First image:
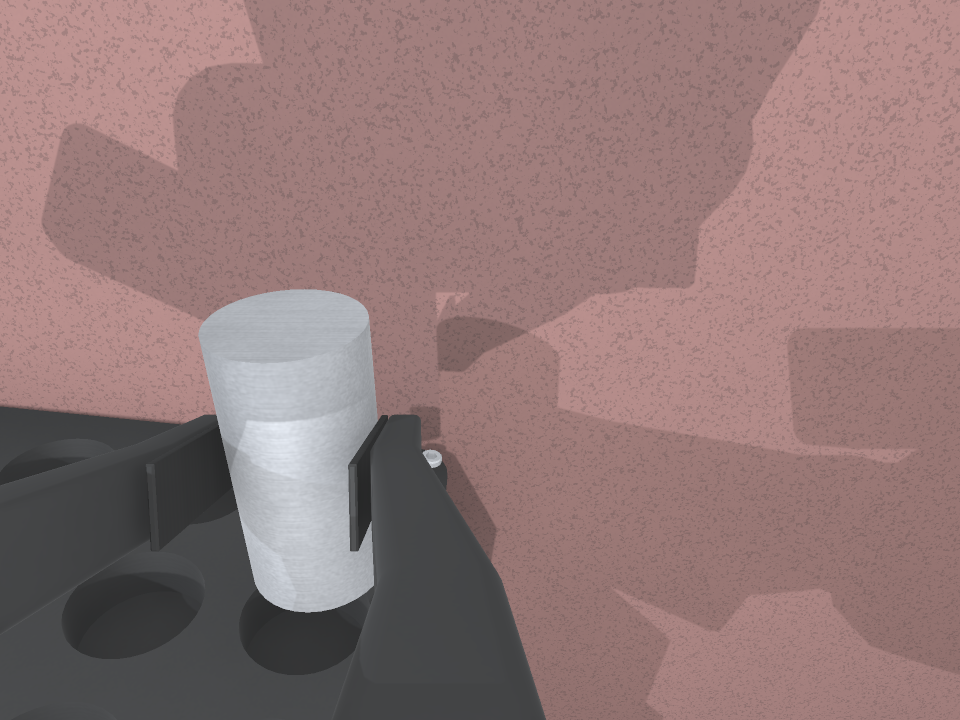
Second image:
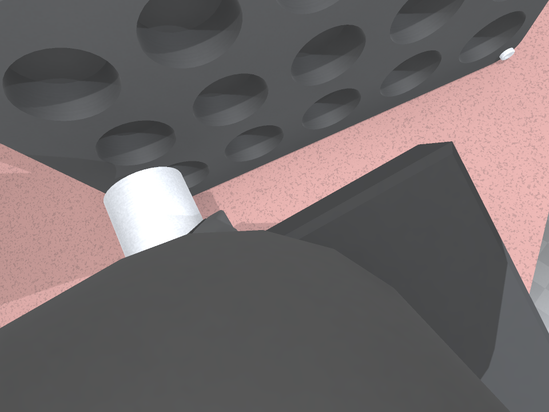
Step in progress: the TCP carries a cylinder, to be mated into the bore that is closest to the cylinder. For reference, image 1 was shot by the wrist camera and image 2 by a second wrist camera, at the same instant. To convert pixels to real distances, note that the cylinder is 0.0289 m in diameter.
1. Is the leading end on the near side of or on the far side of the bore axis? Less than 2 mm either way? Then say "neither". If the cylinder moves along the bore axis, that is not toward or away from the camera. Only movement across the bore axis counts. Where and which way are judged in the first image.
neither

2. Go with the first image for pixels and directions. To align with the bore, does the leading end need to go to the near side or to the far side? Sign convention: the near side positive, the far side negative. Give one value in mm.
1
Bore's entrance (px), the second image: [137, 144]
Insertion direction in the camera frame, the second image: [-0.36, -0.88, 0.30]

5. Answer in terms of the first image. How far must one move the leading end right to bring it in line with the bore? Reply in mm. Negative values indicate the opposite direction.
-4
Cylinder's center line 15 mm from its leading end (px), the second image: [160, 225]
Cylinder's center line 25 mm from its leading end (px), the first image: [308, 467]
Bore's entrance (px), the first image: [306, 616]
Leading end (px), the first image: [322, 557]
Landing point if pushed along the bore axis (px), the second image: [132, 150]
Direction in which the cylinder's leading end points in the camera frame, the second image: [-0.46, -0.84, 0.28]
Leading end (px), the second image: [144, 190]

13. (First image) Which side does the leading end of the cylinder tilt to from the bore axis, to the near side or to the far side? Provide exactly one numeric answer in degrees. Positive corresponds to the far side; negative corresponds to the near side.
-3

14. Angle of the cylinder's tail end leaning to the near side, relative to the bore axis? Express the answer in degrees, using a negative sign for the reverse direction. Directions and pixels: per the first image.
-3

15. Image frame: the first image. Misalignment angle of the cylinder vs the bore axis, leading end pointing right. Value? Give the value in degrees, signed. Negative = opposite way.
5

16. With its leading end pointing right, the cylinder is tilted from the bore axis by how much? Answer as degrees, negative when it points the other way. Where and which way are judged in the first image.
5
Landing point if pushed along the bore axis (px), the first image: [323, 609]
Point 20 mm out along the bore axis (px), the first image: [303, 555]
